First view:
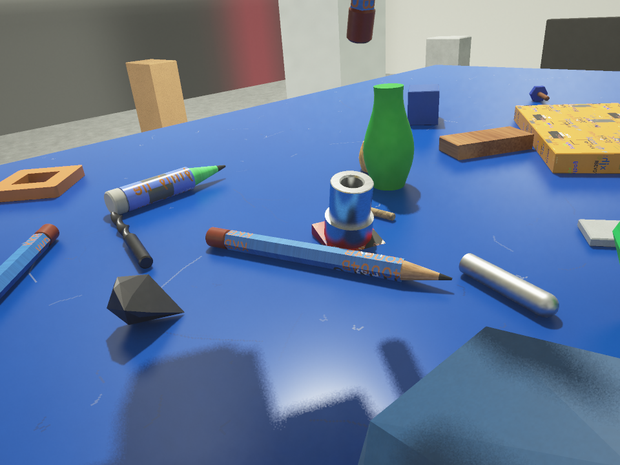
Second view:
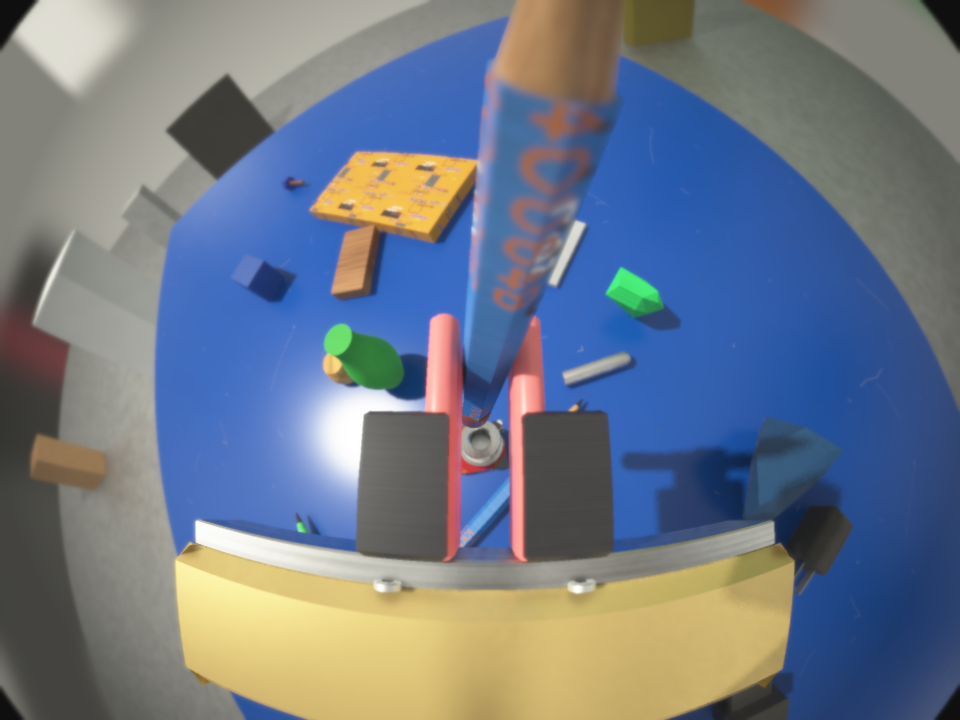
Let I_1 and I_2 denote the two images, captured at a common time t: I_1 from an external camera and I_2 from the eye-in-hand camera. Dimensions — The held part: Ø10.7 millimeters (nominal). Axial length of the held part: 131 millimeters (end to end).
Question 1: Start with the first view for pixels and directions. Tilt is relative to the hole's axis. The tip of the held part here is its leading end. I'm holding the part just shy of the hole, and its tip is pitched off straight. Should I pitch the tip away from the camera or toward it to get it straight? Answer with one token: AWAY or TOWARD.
TOWARD
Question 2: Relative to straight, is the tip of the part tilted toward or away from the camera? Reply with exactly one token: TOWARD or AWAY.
AWAY
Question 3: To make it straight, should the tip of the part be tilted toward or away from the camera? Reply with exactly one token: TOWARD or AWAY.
TOWARD
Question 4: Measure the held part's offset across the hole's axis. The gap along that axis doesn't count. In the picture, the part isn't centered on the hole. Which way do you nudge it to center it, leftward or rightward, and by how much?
Rightward, 2 mm
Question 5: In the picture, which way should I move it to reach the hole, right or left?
right
